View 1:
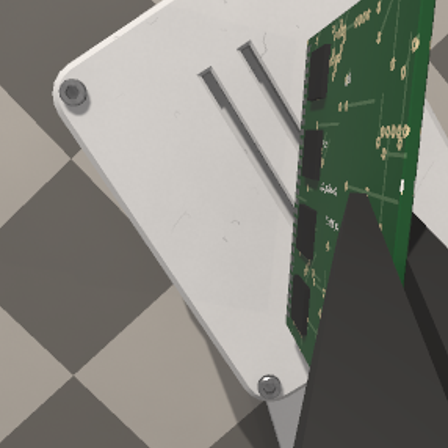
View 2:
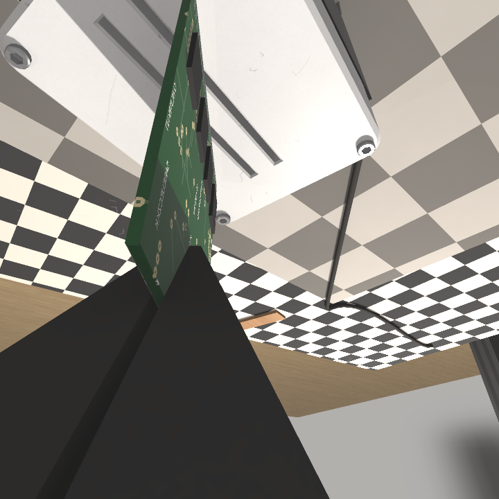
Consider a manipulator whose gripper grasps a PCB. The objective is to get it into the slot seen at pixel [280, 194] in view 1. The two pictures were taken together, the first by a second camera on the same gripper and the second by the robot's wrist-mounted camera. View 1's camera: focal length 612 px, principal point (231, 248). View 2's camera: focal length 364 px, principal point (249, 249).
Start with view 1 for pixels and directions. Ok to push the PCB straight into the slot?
Not yet. Swing the PCB's tail end 2 degrees left, pivoting on its leading end. Roll it 36 degrees counterclockwise, as seen from its tail end. Shift the PCB 3.6 mm left and 1.8 mm down in the image. Then slide it straight in.
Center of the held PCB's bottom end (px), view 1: (299, 187)
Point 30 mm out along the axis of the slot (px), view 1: (300, 215)
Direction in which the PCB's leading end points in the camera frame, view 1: [-0.08, -0.18, 0.98]
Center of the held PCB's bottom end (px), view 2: (205, 110)
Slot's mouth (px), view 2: (218, 94)
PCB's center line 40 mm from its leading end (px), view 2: (190, 234)
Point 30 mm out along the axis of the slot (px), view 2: (215, 174)
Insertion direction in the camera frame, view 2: [-0.03, -0.83, 0.56]
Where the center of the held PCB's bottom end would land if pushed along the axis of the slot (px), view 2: (206, 101)
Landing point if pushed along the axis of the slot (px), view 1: (296, 185)
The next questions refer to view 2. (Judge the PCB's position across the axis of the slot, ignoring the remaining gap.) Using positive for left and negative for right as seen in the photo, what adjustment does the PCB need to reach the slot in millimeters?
-3.2 mm
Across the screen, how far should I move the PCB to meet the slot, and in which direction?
3.2 mm to the right
